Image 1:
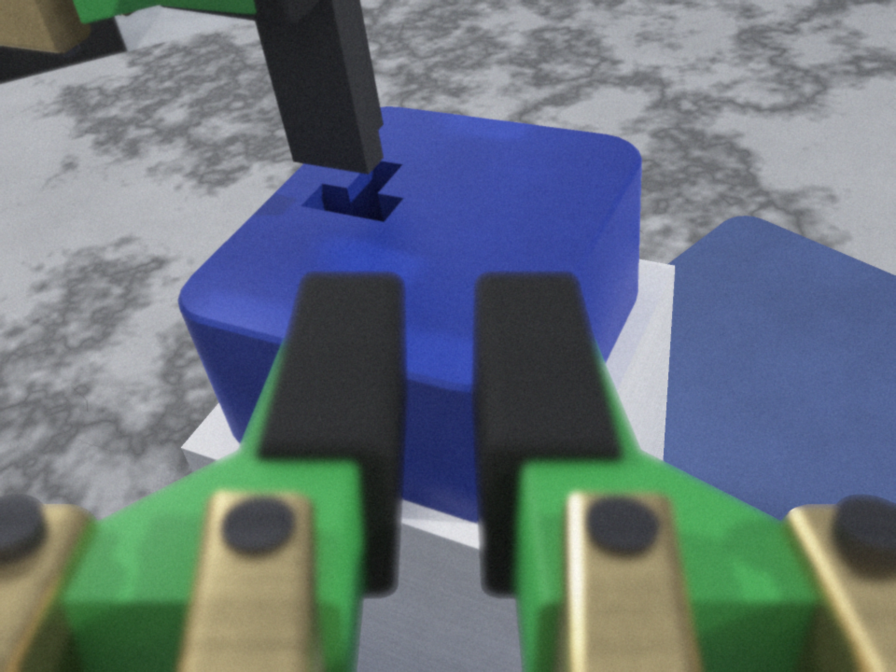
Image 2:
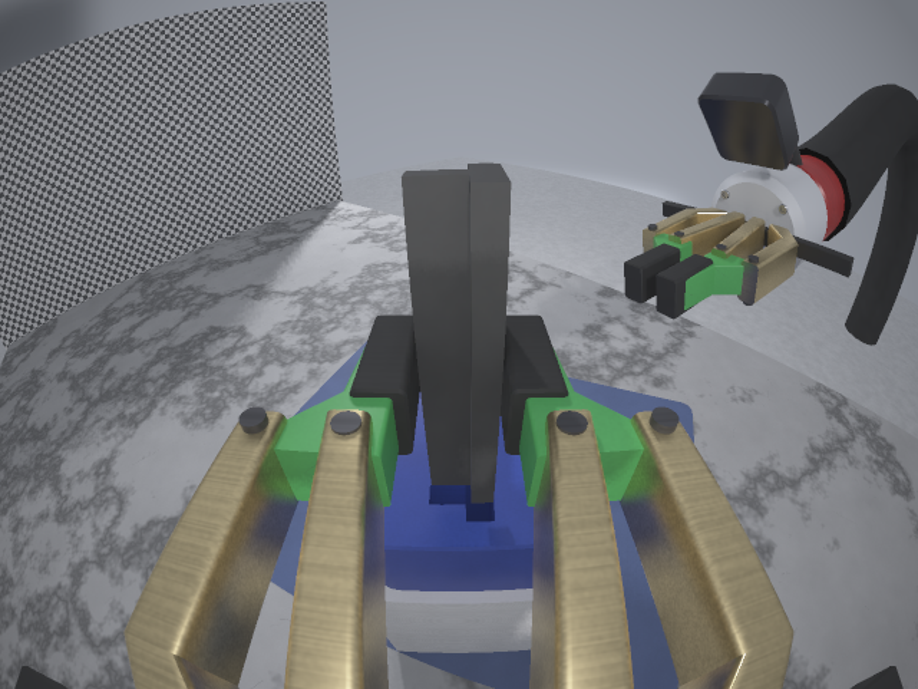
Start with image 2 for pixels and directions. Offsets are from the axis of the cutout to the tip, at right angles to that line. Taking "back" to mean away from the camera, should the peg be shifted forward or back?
back
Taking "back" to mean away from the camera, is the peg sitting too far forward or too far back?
too far forward
